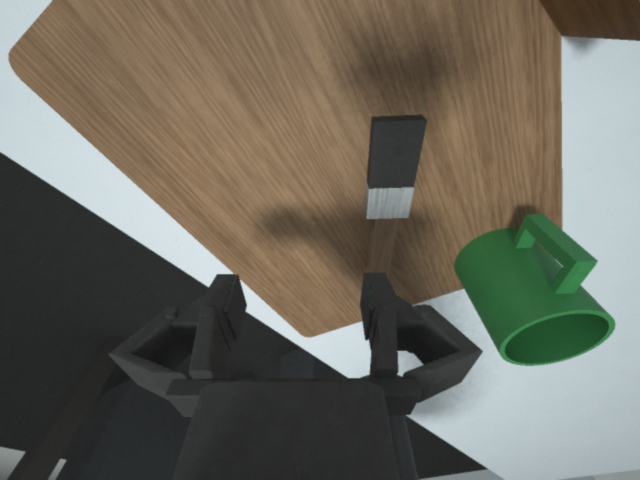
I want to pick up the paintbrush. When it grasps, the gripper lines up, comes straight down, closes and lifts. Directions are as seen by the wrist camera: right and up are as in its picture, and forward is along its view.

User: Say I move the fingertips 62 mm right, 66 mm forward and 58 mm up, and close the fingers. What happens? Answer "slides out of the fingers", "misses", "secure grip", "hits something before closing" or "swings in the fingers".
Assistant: secure grip
